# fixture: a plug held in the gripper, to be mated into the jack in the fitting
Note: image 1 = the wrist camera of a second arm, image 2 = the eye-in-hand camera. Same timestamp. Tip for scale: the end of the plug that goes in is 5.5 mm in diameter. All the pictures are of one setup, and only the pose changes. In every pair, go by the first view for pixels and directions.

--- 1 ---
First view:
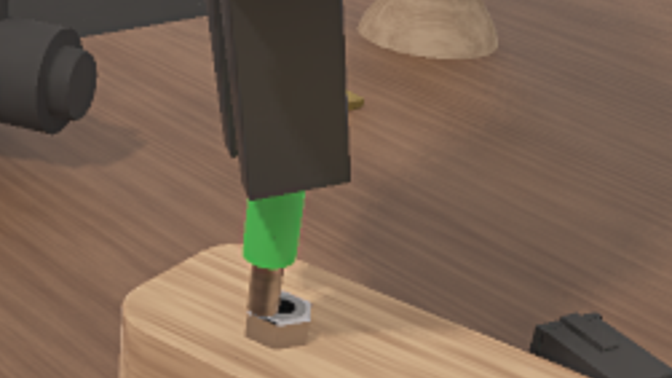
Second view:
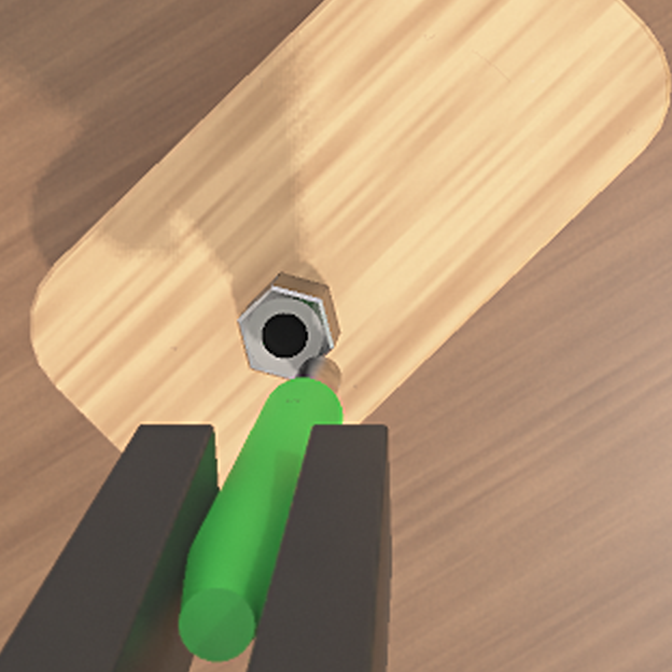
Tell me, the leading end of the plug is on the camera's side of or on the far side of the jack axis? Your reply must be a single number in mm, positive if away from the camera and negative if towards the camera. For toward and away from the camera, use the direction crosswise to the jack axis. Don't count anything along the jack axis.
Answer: -6

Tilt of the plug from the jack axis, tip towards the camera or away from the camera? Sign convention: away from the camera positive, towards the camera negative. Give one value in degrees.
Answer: 0

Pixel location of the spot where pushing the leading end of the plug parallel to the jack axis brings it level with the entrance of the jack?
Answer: x=261, y=320

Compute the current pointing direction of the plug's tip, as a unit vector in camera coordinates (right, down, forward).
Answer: [-0.08, 0.84, 0.54]

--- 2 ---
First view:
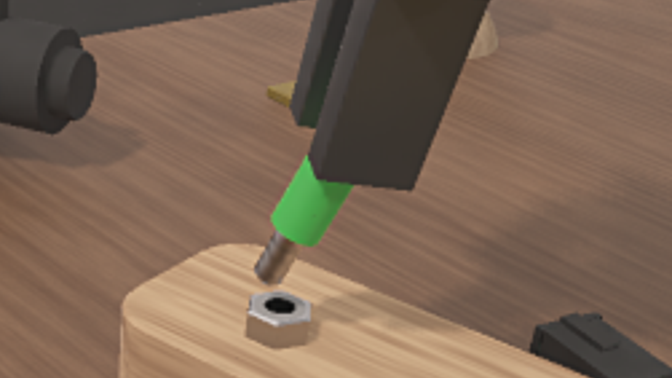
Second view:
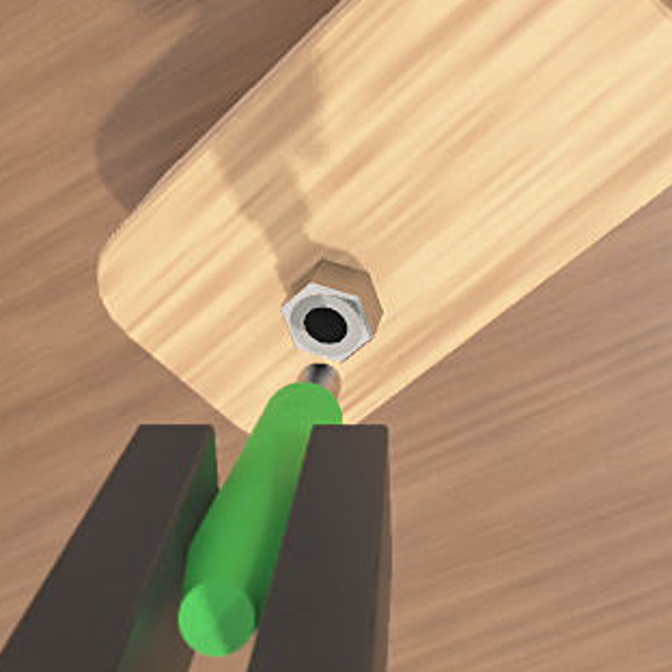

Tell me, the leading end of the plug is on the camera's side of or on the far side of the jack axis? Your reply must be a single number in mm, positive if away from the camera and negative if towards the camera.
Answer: -2

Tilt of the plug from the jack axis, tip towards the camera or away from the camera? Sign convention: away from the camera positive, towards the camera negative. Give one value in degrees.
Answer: +2

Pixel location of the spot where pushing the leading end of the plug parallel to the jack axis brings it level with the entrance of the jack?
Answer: x=261, y=308

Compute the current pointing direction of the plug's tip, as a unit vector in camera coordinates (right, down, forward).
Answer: [-0.42, 0.71, 0.56]

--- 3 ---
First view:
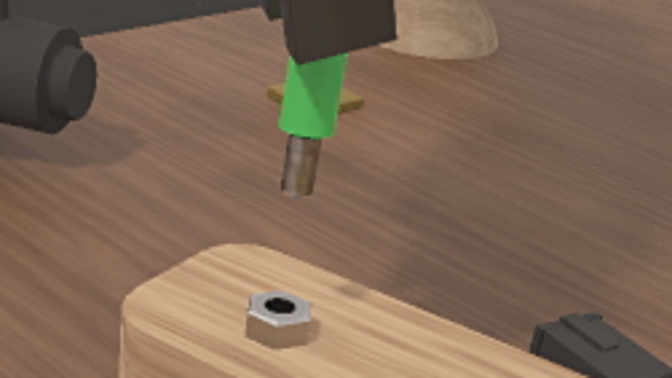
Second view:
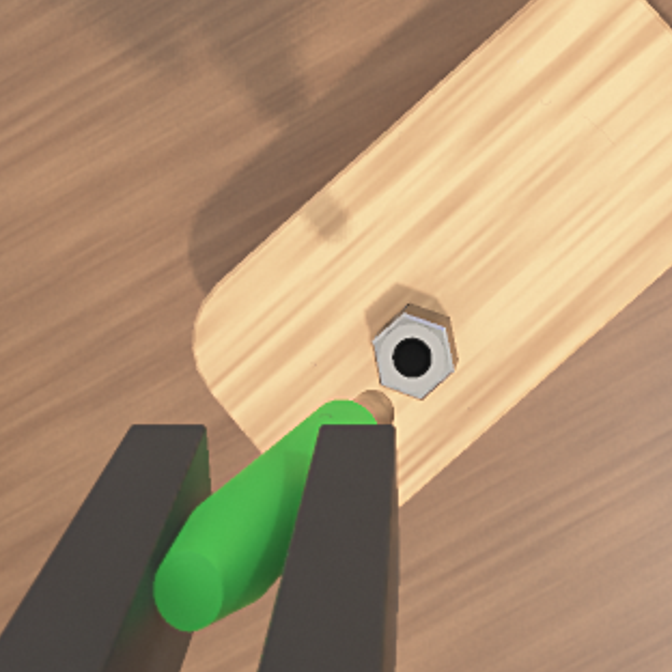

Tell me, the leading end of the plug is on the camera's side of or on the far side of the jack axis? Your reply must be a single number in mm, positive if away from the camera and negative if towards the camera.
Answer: +1

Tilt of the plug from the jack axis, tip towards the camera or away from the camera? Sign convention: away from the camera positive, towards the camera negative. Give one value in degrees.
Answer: -9

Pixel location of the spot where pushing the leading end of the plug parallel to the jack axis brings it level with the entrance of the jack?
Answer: x=281, y=302

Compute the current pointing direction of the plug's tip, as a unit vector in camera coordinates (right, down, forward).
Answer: [-0.12, 0.90, 0.41]

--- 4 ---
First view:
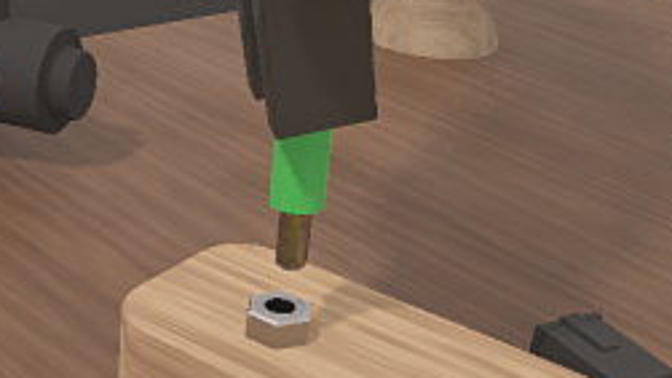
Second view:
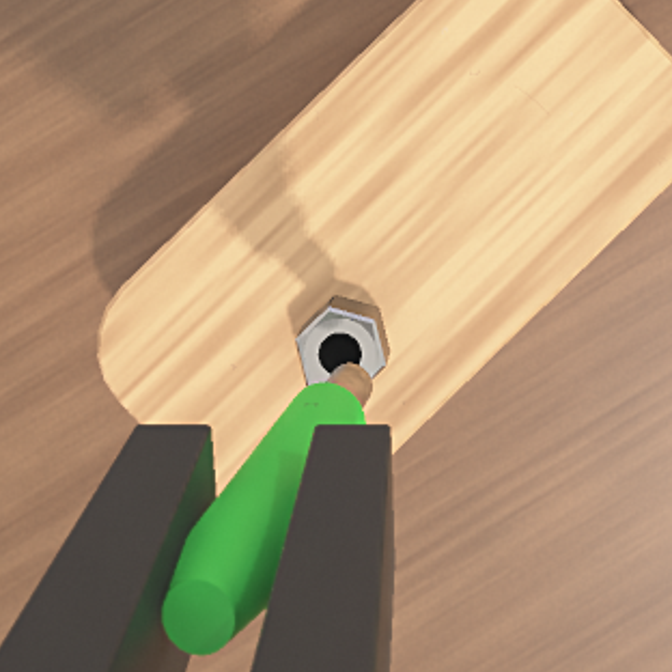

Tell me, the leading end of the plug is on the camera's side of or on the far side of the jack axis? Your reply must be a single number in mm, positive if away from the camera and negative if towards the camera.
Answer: -3

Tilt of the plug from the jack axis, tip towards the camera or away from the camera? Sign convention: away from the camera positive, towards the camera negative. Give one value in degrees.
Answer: -7

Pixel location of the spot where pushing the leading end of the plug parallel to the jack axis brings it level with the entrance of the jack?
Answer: x=284, y=314

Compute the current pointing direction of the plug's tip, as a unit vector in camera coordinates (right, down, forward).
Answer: [-0.06, 0.90, 0.44]

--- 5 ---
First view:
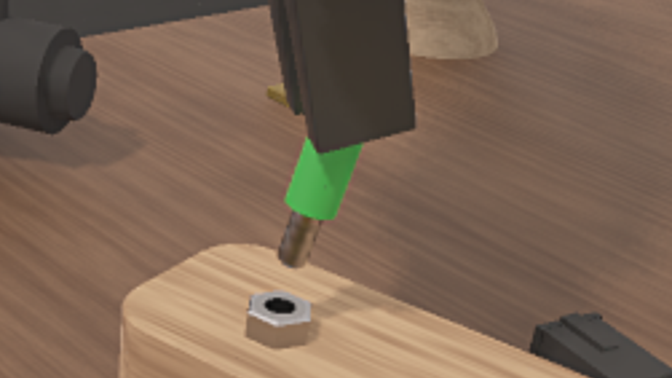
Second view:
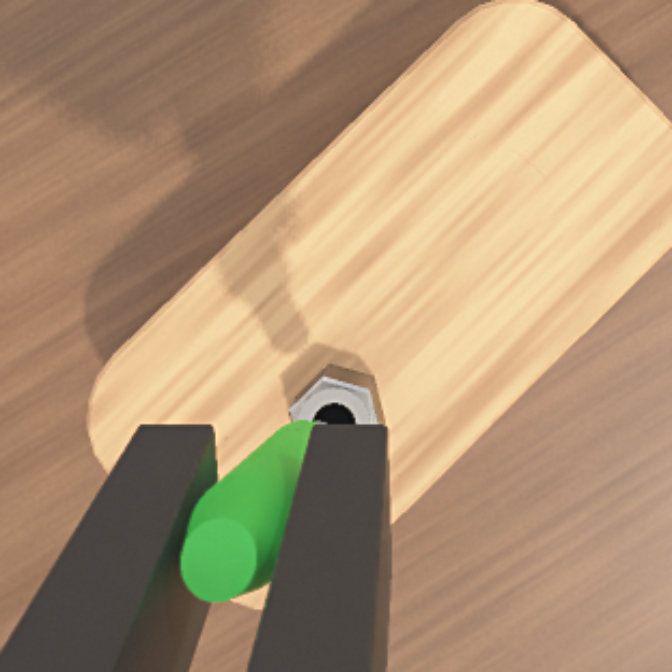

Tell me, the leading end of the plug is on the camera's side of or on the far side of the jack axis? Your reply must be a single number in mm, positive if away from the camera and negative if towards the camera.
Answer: +1

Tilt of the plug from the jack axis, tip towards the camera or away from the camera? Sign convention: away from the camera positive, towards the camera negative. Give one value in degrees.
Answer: -3

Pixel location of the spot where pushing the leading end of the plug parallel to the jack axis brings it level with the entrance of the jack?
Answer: x=284, y=304

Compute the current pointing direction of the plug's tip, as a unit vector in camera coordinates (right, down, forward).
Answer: [-0.28, 0.82, 0.50]
